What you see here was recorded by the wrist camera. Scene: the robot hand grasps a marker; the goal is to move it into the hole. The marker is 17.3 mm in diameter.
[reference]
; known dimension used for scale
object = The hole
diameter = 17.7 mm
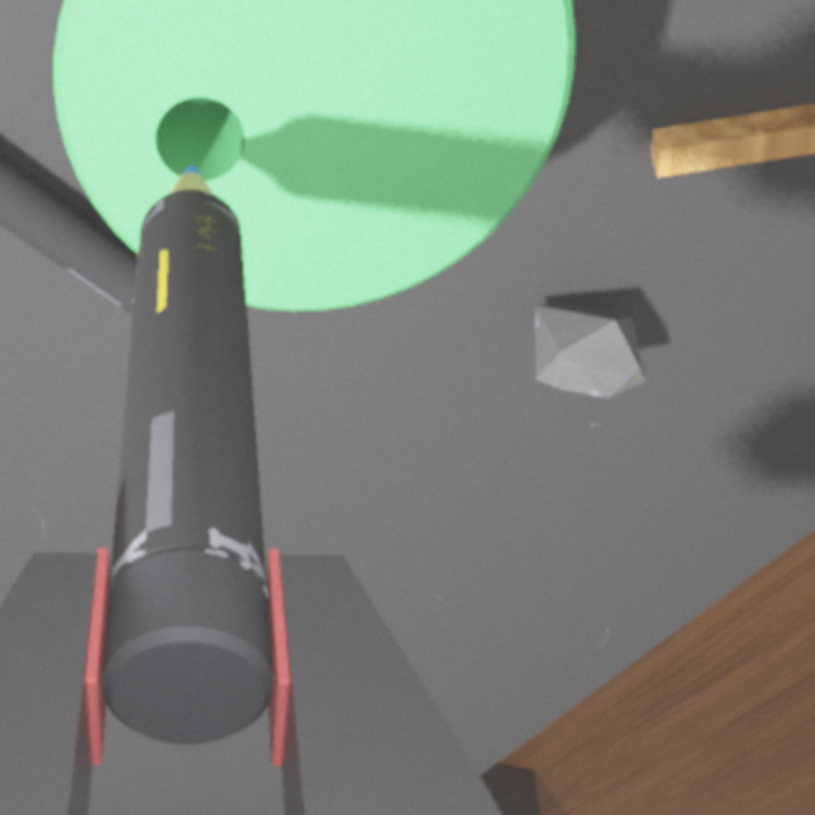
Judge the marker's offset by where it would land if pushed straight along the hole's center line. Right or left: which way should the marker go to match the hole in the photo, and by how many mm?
Right, 1.5 mm

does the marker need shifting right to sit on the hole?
yes

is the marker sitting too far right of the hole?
no

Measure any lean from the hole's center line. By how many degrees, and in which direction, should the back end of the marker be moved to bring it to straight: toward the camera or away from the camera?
2°, away from the camera

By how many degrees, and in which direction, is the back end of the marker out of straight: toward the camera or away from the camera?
2°, toward the camera
